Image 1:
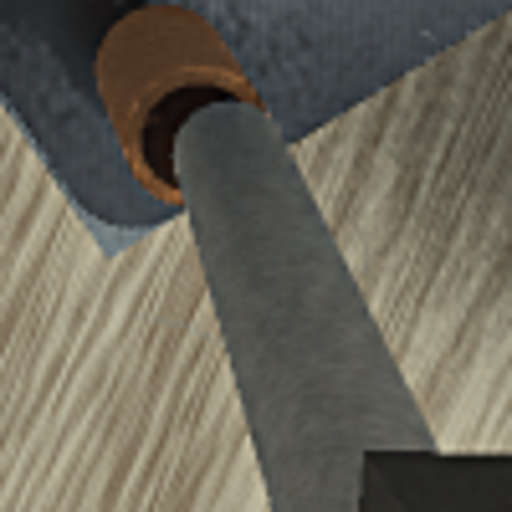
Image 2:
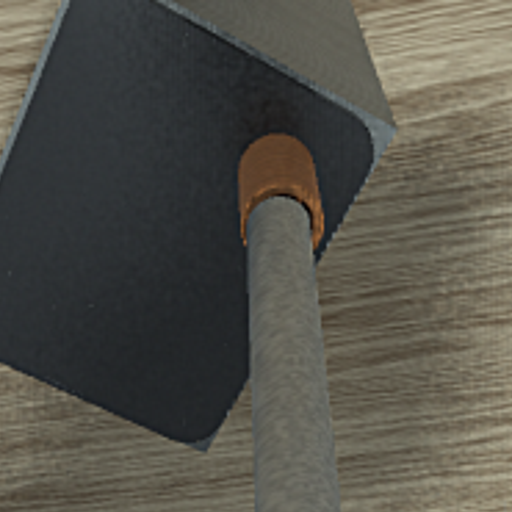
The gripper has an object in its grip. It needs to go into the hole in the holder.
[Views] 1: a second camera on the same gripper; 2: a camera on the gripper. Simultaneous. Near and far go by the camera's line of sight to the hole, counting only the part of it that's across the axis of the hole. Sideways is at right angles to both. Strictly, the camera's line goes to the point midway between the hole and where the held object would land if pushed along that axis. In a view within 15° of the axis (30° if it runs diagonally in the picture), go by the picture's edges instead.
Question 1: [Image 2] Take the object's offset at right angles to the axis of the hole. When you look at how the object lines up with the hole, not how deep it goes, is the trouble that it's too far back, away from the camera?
No

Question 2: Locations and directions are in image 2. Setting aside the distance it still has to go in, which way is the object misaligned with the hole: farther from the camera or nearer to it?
Nearer

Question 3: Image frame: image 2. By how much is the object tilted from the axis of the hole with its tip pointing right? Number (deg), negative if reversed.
+1.1

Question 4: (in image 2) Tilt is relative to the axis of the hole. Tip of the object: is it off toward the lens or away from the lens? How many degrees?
Toward the lens, 4.4°

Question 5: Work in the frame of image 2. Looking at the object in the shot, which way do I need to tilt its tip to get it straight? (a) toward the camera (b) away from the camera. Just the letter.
b

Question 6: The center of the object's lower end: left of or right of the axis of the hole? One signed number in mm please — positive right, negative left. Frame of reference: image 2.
-0.7
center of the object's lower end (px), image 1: (229, 155)
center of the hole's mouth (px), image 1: (197, 138)
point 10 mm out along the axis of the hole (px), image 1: (213, 168)
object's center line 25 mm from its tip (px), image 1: (257, 228)
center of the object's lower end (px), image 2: (278, 227)
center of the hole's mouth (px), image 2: (282, 226)
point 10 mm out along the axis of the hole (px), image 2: (285, 248)
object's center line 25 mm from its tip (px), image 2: (283, 300)
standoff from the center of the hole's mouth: 5.7 mm
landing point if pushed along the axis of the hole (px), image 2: (276, 215)
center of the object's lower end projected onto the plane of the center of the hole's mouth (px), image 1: (220, 138)
